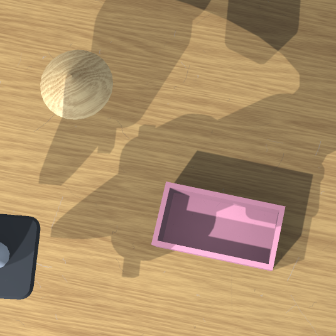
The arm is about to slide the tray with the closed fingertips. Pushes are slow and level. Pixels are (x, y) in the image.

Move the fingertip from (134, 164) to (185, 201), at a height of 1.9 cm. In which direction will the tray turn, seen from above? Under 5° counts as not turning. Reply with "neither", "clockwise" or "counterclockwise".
neither
